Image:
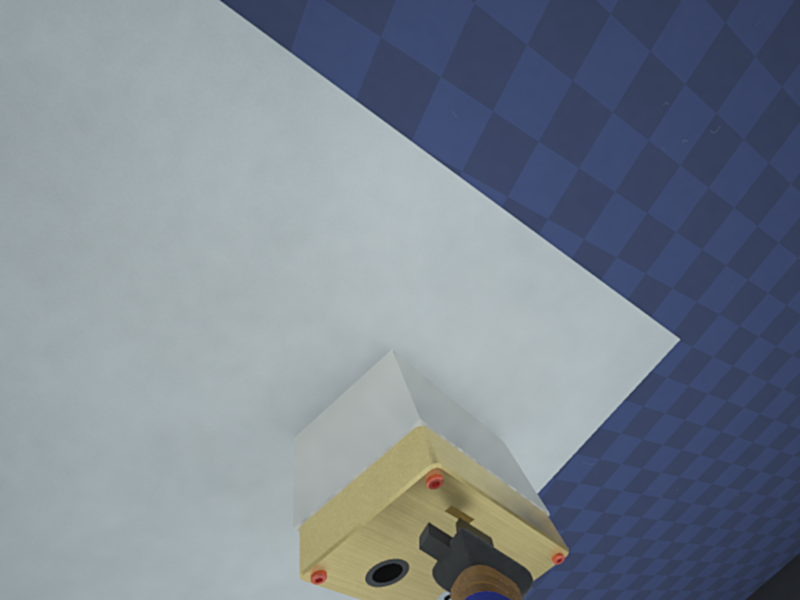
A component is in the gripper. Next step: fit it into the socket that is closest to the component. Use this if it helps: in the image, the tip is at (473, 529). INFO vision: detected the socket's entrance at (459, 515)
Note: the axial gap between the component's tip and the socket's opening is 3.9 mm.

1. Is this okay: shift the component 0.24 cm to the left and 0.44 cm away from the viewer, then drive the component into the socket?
No. That move goes the wrong way. Swing the component's tail end 9° to the right and 27° away from the viewer, pivoting on its tip. Turn it 15° clockwise, as seen from its tail end. Shift the component 0.24 cm to the left and 0.44 cm toward the viewer. Then slide it straight in.
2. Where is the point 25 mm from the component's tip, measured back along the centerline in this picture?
(484, 591)
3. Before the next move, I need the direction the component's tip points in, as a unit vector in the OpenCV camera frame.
[0.07, -0.06, 1.00]
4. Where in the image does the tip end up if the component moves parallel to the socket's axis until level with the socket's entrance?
(469, 519)
